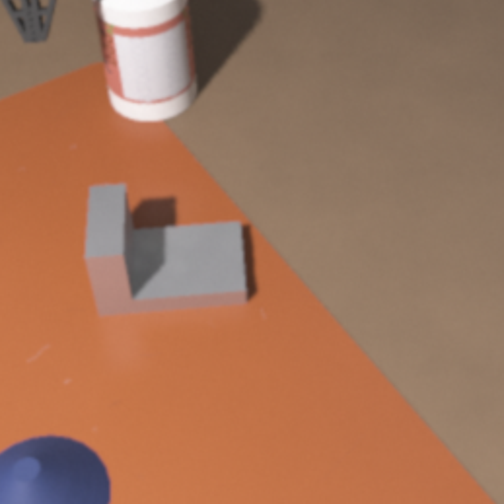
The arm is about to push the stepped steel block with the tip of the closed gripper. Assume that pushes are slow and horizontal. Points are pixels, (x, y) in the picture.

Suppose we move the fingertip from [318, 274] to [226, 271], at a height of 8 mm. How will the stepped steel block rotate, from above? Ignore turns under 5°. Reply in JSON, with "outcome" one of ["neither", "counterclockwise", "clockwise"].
{"outcome": "neither"}
